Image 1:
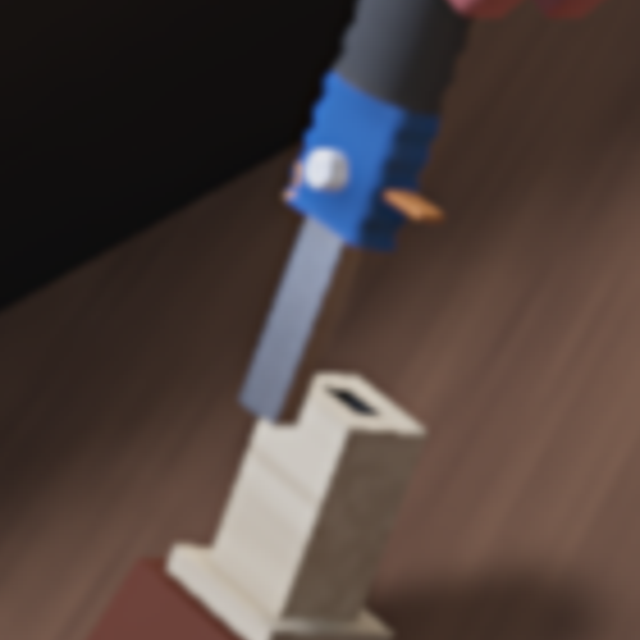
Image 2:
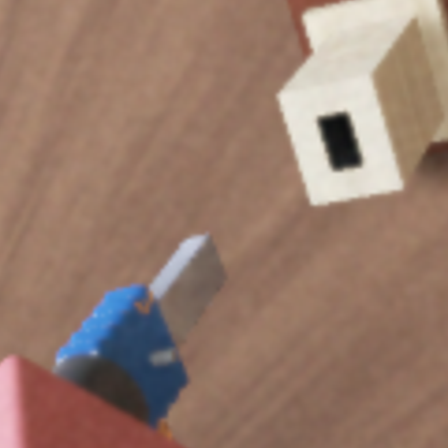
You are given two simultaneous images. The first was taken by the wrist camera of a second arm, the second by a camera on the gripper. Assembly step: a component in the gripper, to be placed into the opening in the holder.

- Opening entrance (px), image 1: [353, 401]
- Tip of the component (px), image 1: [268, 415]
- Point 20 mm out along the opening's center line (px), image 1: [440, 162]
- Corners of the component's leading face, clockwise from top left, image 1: [238, 401], [262, 402], [297, 429], [273, 427]
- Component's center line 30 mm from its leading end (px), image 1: [410, 33]
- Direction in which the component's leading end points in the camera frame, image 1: [-0.39, 0.89, 0.25]
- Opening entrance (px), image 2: [340, 141]
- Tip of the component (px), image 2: [207, 258]
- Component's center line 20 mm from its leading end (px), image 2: [124, 369]
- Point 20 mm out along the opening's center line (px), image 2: [267, 243]
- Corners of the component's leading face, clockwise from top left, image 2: [186, 238], [210, 232], [228, 278], [204, 283]
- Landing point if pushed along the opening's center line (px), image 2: [213, 251]
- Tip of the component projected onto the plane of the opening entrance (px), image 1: [261, 433]
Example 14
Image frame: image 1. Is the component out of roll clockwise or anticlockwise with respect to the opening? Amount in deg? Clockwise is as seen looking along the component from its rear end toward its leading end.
Anticlockwise, 3 deg
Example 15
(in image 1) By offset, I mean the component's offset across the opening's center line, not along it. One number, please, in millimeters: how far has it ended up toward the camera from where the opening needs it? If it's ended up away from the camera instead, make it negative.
+14 mm
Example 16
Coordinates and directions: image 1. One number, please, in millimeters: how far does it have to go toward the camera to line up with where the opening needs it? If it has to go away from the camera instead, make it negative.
-14 mm
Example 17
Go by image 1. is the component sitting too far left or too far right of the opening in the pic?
too far left
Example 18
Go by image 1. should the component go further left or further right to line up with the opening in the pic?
further right
